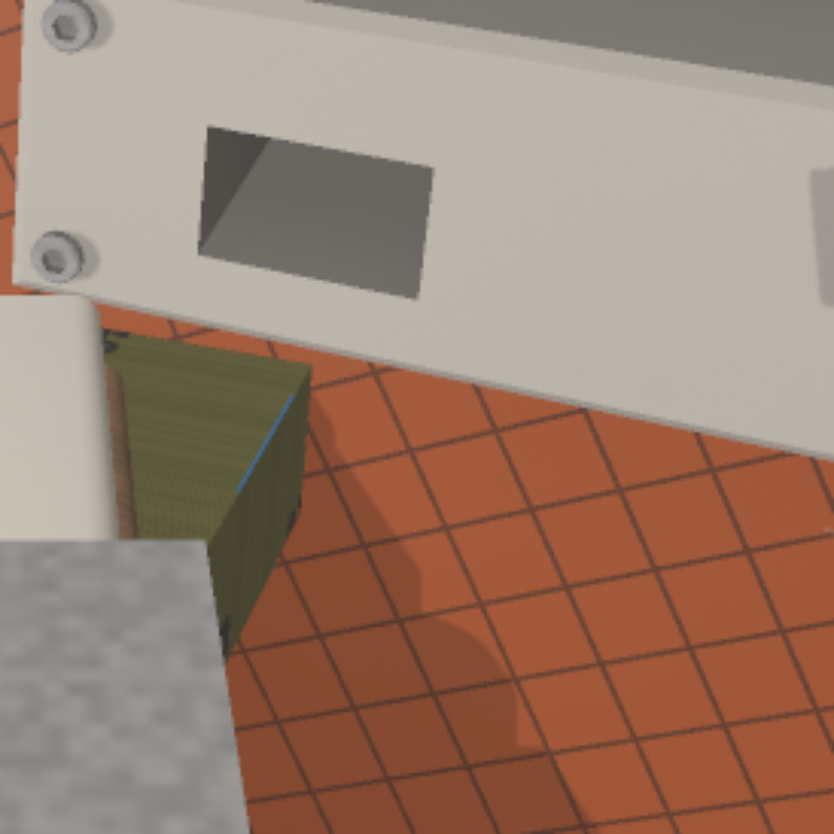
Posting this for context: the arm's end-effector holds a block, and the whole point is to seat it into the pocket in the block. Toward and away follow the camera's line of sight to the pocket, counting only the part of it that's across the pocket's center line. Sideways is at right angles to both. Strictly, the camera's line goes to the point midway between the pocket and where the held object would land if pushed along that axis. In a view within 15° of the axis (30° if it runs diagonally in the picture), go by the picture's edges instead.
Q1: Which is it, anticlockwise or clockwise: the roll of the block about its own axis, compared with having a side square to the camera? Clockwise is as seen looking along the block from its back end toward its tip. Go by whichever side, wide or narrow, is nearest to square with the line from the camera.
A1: Anticlockwise
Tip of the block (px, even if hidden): [181, 413]

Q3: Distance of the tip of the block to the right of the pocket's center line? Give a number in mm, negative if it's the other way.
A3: -1.6
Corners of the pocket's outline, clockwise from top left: [207, 125], [434, 167], [418, 300], [197, 255]
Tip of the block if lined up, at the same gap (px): [197, 426]

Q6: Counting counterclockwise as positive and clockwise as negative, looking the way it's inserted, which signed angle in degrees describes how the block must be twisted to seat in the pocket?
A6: -2°

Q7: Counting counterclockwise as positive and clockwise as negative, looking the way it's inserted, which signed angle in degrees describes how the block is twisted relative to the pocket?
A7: 2°
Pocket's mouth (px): [312, 212]
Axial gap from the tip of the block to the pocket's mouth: 40.4 mm
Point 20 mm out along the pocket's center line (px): [261, 308]
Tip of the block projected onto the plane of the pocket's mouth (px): [299, 201]
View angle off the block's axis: 27°
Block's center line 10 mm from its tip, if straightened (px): [144, 480]
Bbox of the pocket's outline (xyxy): [197, 125, 434, 300]
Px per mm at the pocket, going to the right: 10.6

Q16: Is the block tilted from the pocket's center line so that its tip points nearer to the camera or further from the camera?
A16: Further

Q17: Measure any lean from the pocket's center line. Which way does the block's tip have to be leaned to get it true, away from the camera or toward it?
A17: Toward
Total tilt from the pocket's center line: 8°
